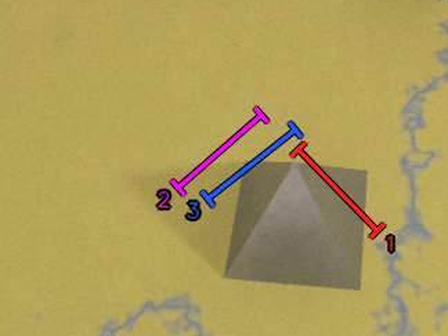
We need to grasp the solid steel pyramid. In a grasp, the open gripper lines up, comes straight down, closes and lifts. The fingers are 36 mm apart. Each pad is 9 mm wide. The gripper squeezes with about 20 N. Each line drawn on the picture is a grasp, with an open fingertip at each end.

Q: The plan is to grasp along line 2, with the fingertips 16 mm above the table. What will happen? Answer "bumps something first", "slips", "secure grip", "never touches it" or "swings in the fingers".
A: never touches it
